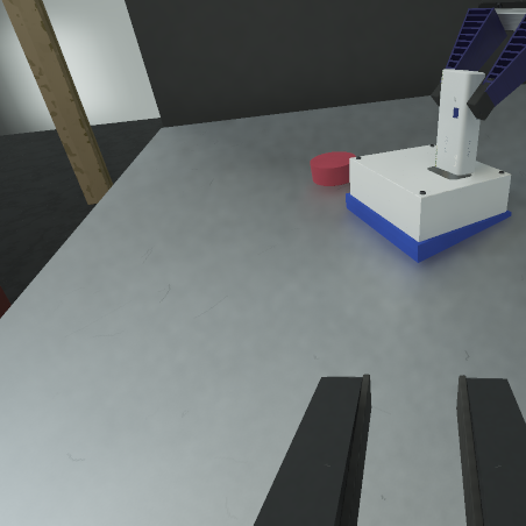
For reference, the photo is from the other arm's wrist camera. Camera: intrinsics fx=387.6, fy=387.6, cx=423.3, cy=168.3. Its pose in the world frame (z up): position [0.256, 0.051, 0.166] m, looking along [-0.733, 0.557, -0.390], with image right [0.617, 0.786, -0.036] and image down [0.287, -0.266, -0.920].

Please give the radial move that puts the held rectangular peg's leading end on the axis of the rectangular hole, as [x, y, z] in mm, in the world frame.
[-0.2, -5.3, 0.6]
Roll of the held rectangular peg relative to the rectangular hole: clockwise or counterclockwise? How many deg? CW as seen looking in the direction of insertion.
counterclockwise, 2°
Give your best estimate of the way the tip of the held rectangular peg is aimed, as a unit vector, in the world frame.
[0.02, -0.14, -0.99]
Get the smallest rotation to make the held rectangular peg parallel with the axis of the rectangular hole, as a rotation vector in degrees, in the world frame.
[2, 1, 0]
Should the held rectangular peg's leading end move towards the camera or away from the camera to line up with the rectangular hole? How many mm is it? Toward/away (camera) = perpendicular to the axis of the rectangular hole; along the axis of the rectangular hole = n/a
Unclear from this view: probably between 7.0 mm towards and 5.0 mm away. A closer look or another angle would help.
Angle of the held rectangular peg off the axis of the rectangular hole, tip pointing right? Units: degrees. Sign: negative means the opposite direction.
-1
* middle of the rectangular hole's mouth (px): x=449, y=171
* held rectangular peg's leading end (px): x=454, y=170
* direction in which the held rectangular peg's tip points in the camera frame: [-0.07, 0.95, 0.30]
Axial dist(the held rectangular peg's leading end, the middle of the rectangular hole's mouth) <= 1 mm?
yes
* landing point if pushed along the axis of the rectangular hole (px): x=454, y=170
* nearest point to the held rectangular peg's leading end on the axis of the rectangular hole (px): x=449, y=171
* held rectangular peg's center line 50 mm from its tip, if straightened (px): x=459, y=108
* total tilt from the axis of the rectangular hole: 2°
